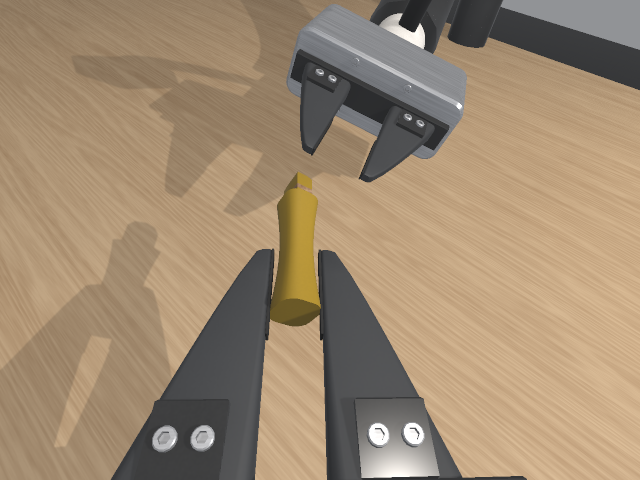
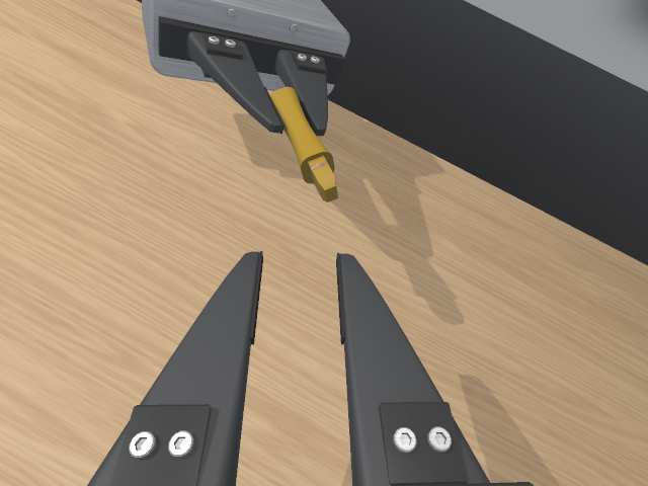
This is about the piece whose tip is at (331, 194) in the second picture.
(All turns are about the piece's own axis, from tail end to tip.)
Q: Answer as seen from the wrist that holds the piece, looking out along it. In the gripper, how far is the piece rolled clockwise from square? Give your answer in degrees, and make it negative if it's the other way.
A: 29.5
